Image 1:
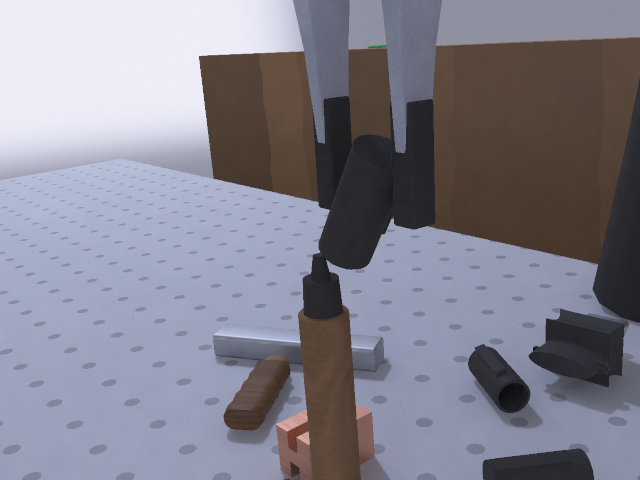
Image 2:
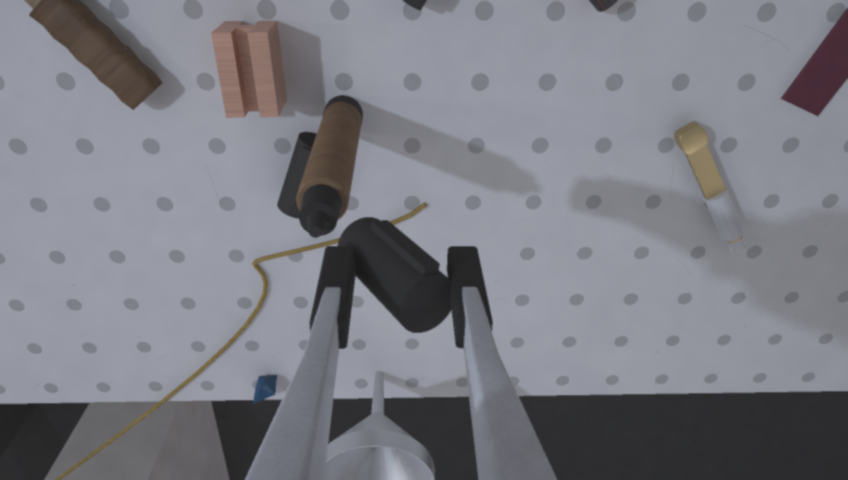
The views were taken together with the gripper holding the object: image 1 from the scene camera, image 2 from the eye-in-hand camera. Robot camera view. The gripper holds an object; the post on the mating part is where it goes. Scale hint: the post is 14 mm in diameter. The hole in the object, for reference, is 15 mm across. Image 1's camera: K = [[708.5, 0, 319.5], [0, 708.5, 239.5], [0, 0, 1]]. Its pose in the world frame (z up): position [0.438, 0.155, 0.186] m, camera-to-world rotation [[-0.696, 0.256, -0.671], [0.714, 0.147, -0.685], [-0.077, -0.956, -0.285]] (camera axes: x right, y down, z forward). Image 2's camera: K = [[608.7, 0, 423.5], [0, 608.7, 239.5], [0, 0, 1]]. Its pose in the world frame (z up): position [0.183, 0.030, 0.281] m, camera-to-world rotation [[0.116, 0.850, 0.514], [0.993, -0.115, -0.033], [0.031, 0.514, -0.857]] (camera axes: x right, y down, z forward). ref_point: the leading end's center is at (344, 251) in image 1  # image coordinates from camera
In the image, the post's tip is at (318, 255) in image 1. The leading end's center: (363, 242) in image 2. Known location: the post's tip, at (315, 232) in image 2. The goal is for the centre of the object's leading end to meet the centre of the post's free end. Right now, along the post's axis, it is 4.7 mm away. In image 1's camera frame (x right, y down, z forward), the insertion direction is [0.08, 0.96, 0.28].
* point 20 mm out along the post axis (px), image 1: (314, 198)
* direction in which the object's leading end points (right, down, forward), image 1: [-0.26, 0.75, 0.61]
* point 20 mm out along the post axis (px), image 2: (306, 266)
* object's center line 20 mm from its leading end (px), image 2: (393, 271)
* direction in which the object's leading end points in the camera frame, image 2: [-0.52, -0.42, 0.74]
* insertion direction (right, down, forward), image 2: [-0.03, -0.51, 0.86]
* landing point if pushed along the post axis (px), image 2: (363, 234)
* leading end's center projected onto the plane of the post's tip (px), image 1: (345, 265)
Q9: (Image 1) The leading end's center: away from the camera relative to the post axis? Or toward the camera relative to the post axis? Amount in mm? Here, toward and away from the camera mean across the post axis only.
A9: 12.9 mm toward
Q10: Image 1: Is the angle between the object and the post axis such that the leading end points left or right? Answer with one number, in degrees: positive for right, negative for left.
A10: -19
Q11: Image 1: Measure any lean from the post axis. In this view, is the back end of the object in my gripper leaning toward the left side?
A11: No
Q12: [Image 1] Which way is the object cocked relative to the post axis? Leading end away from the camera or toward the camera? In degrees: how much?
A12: 23° away
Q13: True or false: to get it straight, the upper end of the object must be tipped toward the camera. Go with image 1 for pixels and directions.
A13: False
